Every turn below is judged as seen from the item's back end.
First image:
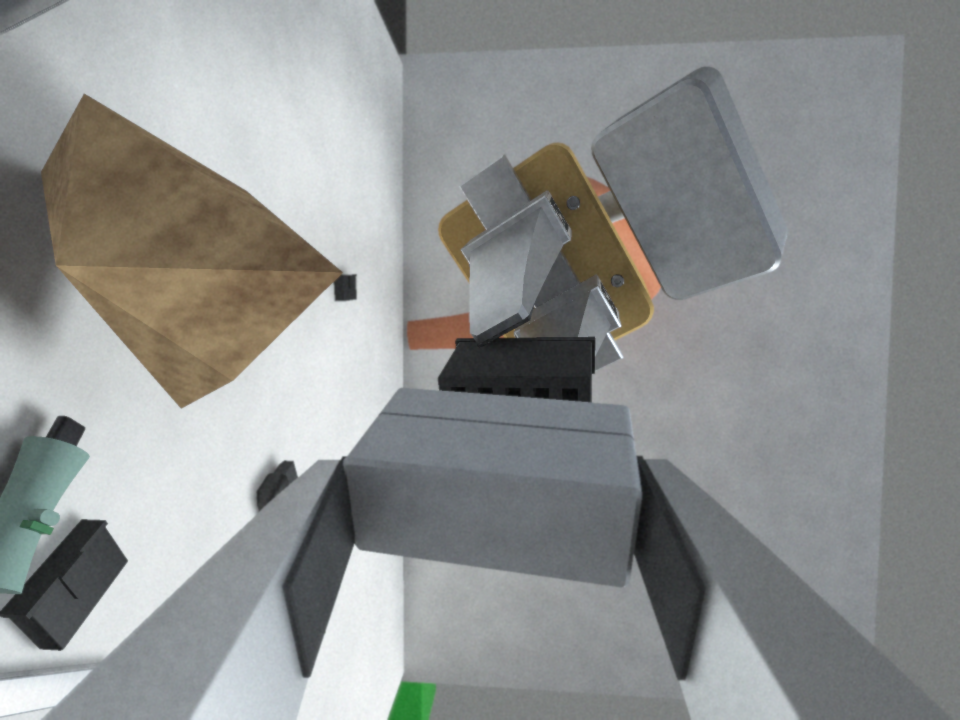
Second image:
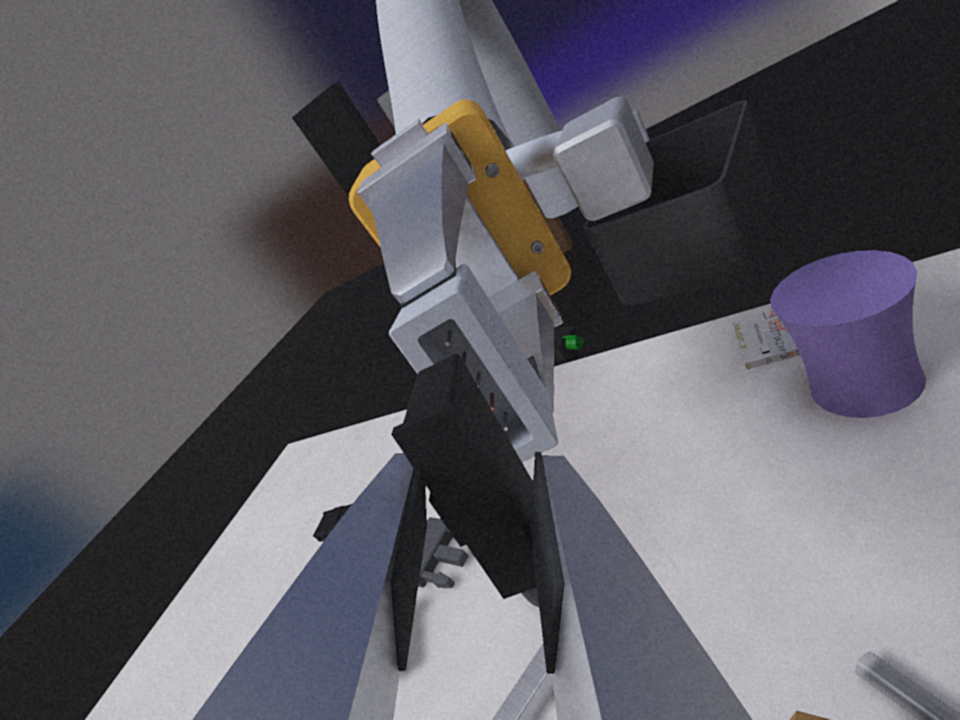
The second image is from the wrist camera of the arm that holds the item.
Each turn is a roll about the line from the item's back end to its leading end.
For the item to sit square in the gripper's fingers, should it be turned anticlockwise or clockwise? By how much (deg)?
28 degrees clockwise

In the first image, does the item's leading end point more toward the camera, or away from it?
Toward

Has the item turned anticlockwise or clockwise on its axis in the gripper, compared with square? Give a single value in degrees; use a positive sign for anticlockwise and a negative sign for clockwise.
28
